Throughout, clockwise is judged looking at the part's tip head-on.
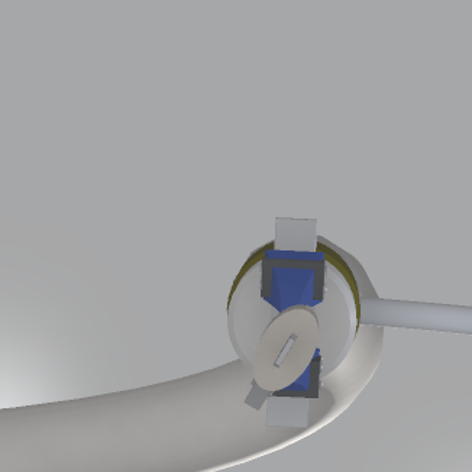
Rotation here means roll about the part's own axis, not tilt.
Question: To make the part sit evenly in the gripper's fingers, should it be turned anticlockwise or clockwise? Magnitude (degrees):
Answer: Anticlockwise, 28°
